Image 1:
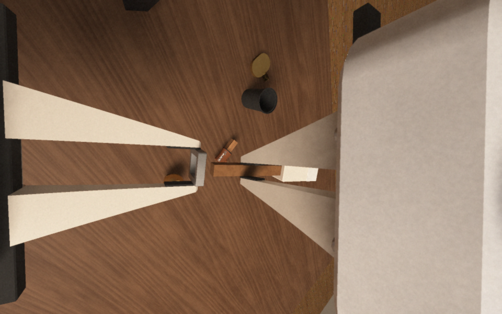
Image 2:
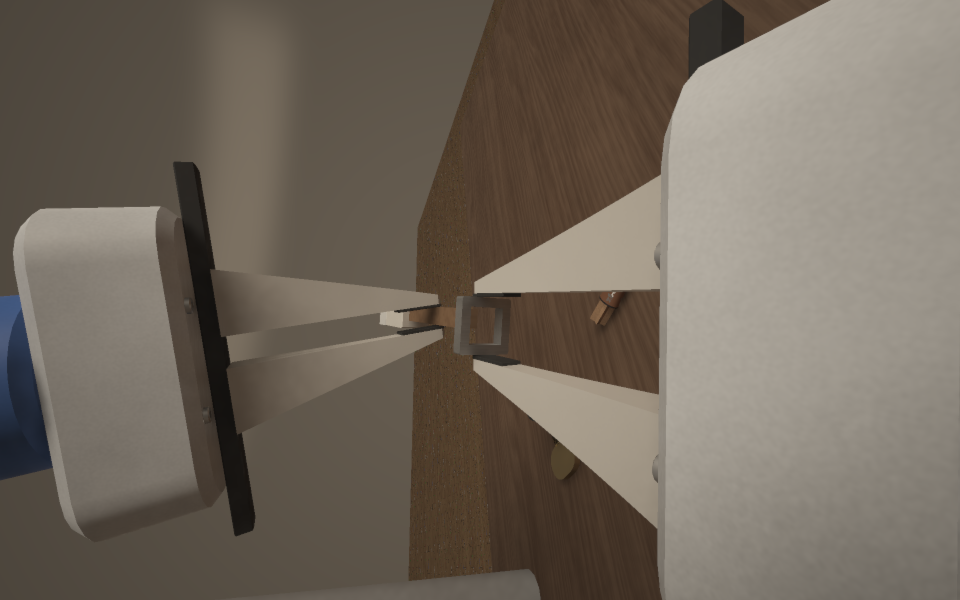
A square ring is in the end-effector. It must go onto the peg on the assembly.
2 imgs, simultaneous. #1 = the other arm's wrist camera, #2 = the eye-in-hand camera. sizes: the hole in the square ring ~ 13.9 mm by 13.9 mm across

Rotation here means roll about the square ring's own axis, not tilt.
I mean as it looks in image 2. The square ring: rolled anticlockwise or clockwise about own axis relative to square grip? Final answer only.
Clockwise
